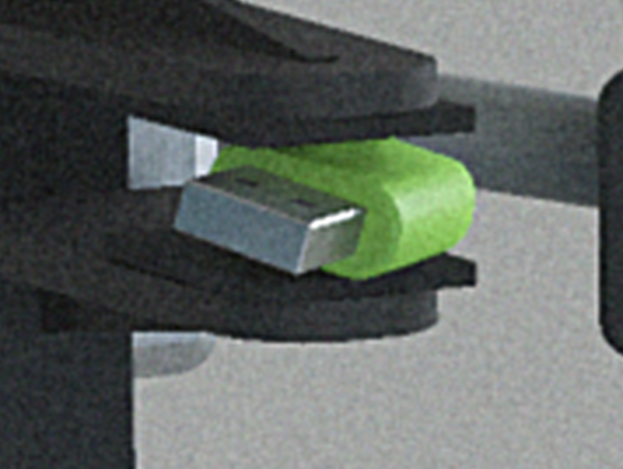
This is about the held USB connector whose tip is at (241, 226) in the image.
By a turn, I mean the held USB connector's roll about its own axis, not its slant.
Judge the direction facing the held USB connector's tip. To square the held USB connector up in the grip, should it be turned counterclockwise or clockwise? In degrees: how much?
counterclockwise, 16°

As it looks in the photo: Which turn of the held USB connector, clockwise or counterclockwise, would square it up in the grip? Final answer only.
counterclockwise

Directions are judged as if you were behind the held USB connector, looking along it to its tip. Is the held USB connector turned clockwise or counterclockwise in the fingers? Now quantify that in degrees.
counterclockwise, 16°
